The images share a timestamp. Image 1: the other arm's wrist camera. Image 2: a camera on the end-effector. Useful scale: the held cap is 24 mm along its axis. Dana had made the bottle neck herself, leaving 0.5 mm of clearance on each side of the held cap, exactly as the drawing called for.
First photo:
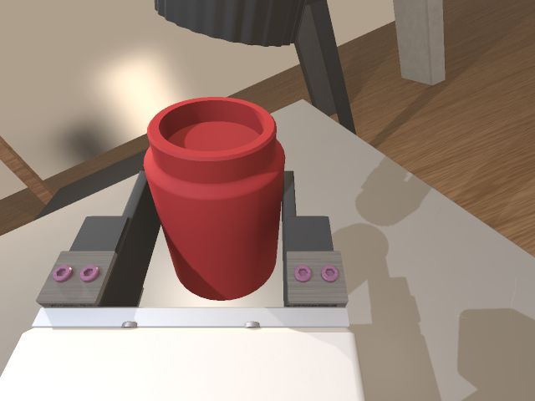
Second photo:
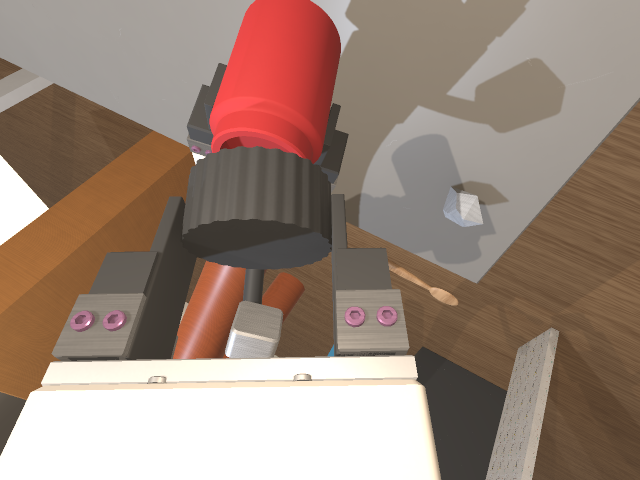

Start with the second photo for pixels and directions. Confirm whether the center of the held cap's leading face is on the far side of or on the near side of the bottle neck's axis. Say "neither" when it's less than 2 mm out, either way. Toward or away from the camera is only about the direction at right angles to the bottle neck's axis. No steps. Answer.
near side
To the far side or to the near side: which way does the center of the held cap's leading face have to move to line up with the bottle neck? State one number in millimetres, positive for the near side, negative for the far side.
-26.4
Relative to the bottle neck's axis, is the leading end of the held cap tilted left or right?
left
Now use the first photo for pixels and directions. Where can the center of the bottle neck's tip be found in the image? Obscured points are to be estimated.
(213, 122)
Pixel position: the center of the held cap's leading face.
(229, 21)
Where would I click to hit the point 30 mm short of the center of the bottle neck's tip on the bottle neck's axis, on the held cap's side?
(204, 26)
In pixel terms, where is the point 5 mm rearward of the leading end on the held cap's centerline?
(231, 5)
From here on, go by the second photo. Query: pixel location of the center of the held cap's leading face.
(262, 187)
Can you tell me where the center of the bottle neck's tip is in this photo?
(260, 162)
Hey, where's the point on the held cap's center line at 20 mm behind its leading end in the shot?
(259, 238)
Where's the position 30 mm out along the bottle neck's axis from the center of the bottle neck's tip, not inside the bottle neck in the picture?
(245, 221)
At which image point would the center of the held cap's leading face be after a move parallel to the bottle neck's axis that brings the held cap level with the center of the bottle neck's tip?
(276, 130)
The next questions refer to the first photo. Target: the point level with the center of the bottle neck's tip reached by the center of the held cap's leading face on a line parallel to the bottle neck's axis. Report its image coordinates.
(233, 92)
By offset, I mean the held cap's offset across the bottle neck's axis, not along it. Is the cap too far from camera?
Yes
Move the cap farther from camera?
No
